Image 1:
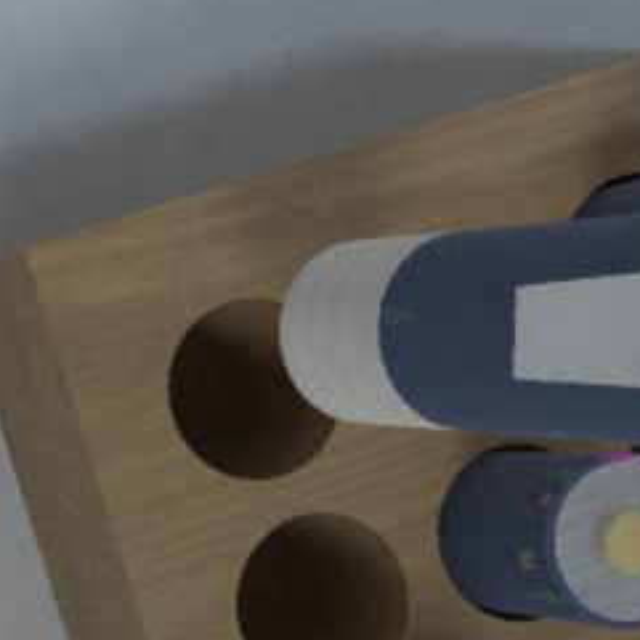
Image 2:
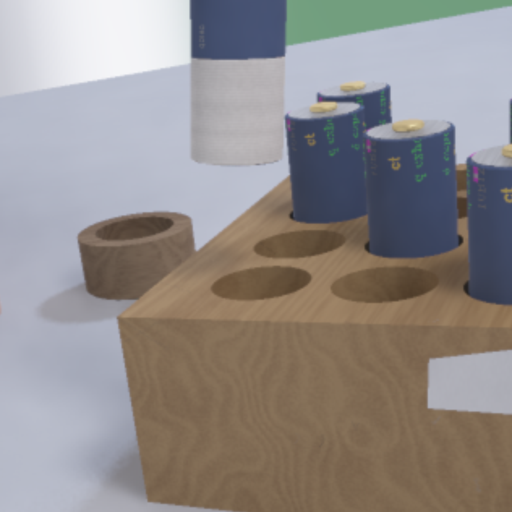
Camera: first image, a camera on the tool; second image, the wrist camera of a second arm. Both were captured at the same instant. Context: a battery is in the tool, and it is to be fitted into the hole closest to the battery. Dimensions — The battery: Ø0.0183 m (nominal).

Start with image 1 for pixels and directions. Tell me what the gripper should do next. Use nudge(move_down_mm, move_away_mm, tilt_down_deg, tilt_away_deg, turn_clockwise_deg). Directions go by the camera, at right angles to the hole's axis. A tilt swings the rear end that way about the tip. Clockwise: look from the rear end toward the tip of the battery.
nudge(4.6, -3.2, -4, -7, 0)
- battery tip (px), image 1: [359, 331]
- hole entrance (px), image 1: [255, 389]
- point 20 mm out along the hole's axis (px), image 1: [319, 382]
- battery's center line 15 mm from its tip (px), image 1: [438, 331]
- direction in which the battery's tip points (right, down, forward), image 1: [-0.32, 0.00, 0.95]
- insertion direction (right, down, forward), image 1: [-0.20, 0.06, 0.98]
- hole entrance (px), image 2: [260, 282]
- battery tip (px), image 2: [236, 159]
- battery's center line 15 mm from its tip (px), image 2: [237, 81]
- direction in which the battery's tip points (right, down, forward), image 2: [0.02, 0.93, 0.35]
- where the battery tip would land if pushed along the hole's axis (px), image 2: [249, 275]
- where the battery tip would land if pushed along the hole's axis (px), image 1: [277, 344]
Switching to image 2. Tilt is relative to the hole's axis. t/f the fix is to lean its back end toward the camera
true
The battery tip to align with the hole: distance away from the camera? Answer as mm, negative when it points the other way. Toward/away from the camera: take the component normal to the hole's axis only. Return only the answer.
-5.2
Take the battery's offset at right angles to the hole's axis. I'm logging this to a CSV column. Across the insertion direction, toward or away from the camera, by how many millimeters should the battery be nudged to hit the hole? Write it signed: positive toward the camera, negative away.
5.2
